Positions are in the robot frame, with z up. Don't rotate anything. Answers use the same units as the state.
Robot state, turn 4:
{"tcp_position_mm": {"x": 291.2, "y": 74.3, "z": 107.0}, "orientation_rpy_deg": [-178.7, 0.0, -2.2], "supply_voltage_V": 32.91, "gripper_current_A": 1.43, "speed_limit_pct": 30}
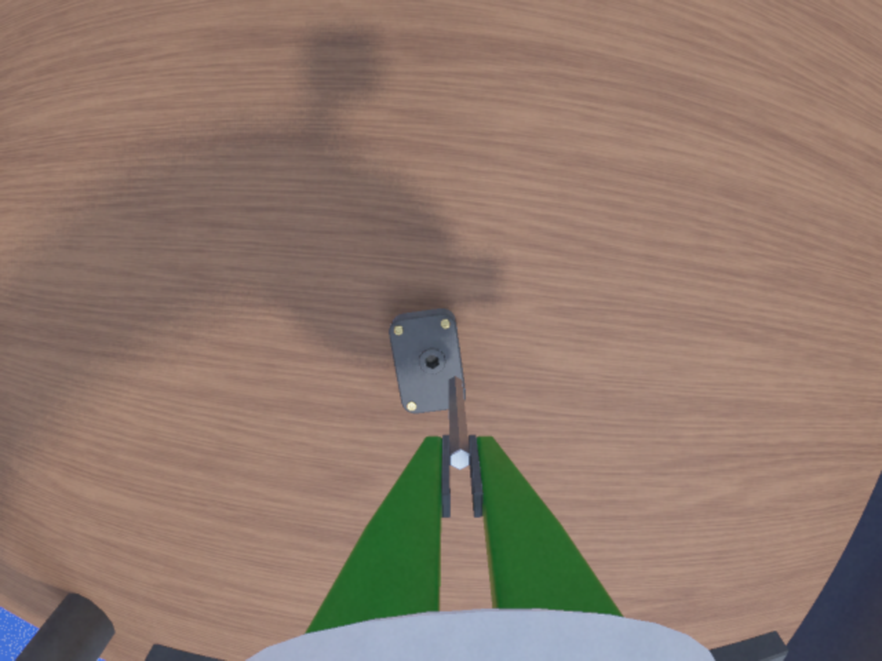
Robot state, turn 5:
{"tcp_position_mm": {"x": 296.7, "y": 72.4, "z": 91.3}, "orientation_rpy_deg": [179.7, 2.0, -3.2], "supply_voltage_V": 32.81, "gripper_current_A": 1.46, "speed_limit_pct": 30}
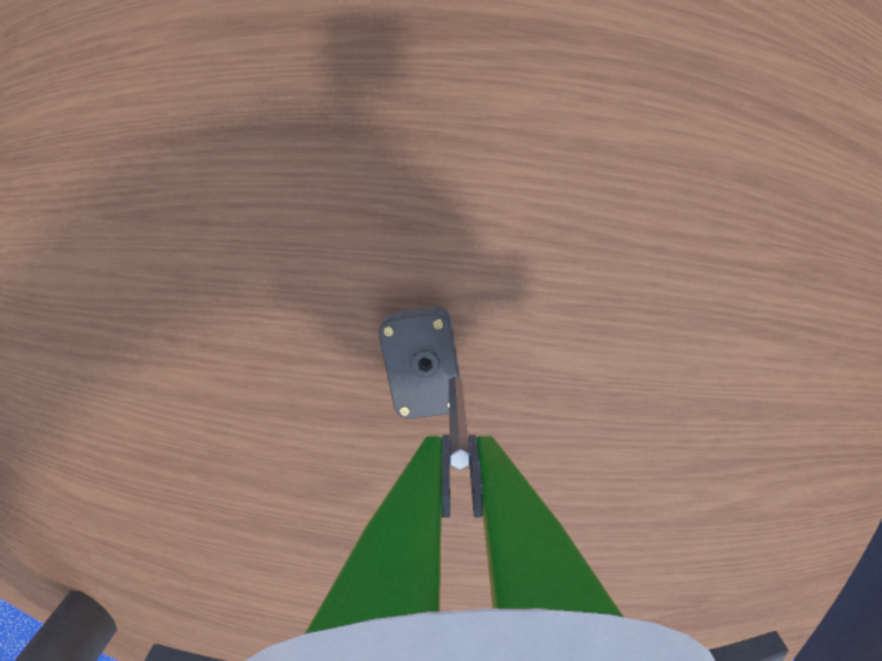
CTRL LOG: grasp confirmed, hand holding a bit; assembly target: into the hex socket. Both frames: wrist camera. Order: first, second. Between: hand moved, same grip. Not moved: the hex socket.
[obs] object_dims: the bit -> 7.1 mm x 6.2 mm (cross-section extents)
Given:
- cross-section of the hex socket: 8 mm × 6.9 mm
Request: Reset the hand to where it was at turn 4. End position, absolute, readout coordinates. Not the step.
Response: {"x": 291.2, "y": 74.3, "z": 107.0}
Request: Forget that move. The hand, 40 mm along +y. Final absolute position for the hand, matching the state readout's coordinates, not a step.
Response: {"x": 296.7, "y": 112.4, "z": 91.3}
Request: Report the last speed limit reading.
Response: 30%
